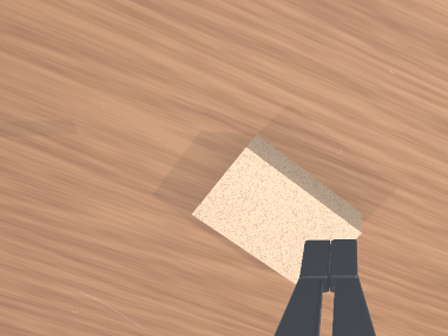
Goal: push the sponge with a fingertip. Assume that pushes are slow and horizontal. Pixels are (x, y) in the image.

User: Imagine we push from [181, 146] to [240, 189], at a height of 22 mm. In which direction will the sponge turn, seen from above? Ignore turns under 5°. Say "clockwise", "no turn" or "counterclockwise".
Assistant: no turn
